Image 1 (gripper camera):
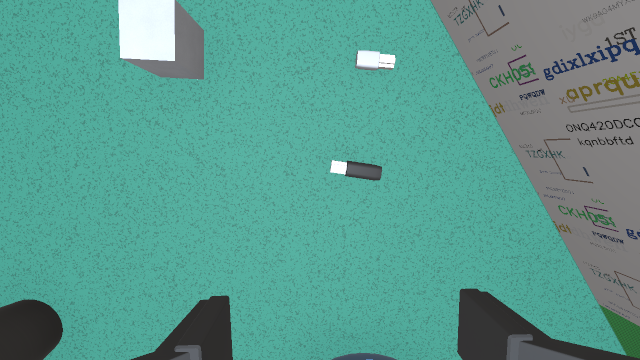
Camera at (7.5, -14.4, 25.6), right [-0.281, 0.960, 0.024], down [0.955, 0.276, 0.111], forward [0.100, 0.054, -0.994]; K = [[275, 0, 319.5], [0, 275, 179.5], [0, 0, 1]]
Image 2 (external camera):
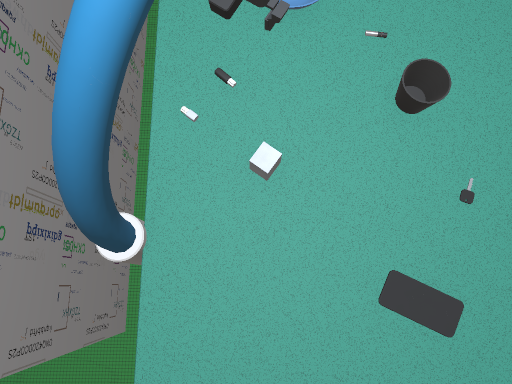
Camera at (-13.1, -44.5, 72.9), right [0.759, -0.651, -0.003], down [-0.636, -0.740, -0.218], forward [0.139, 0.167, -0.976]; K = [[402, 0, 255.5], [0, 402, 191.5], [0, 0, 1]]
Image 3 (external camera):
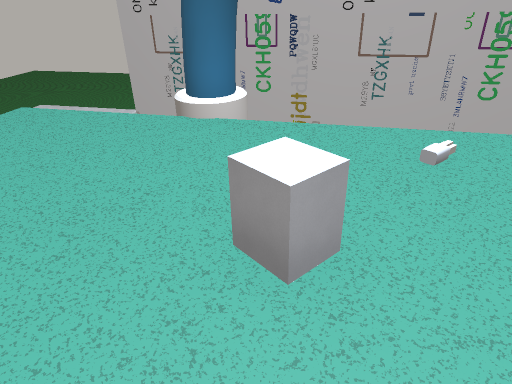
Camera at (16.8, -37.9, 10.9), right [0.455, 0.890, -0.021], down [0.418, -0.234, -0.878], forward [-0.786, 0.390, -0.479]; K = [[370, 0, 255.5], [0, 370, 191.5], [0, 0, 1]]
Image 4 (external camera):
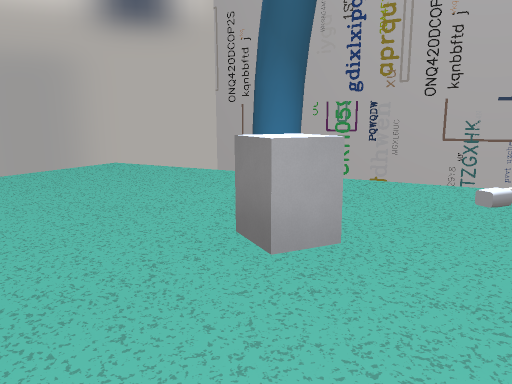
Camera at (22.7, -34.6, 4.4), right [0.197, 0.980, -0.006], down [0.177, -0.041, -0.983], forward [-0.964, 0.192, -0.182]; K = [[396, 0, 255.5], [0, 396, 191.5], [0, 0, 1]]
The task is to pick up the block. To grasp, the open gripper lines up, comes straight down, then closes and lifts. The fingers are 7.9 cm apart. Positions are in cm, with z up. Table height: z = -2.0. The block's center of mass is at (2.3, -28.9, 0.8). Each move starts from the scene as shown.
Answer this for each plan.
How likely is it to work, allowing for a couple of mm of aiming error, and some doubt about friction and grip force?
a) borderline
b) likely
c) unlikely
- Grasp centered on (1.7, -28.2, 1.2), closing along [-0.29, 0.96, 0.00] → b
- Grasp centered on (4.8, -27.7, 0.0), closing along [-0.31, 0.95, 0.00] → b
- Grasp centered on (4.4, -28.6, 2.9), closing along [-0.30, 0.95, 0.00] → b
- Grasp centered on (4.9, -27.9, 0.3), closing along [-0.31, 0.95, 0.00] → b
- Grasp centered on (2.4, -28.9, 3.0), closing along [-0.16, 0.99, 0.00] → b
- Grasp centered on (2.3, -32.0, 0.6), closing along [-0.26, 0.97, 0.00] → c
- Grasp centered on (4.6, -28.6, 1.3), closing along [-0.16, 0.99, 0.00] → b
